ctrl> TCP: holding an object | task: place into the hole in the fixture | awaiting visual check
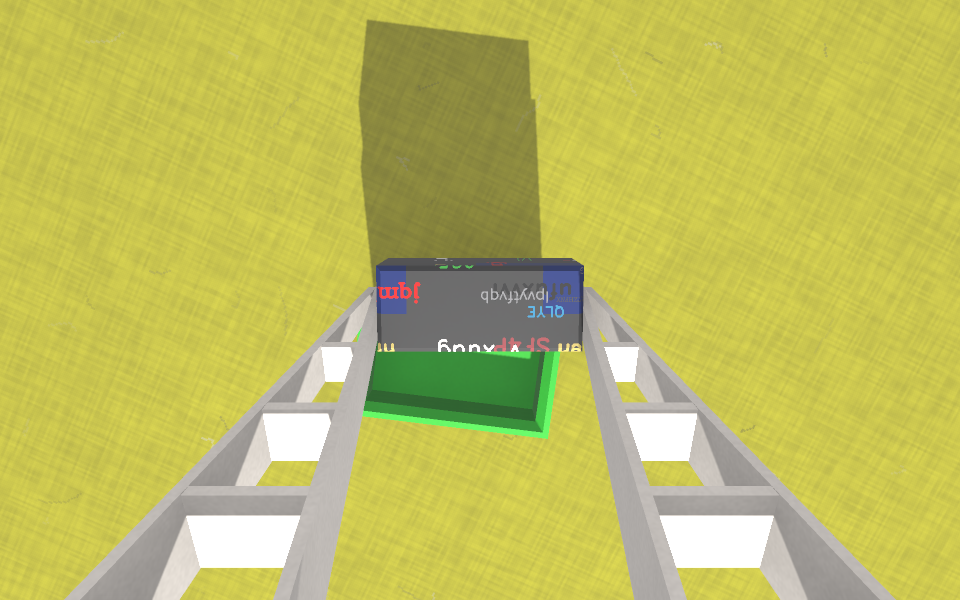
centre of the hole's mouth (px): (454, 377)
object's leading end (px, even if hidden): (480, 295)
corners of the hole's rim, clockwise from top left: (372, 330), (546, 351), (535, 423), (364, 402)
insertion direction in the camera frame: [0.00, -0.14, 0.99]
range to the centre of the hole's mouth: 17.8 cm

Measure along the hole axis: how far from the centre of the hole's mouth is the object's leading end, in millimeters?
Hard to tell from nearly end-on: probably 0 to 15 mm. A side view would help.
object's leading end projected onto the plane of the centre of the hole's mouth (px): (480, 292)
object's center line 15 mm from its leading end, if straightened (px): (480, 304)

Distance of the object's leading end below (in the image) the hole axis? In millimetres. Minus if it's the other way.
-21.2

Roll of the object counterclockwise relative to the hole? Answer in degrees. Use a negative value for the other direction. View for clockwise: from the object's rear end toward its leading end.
+7
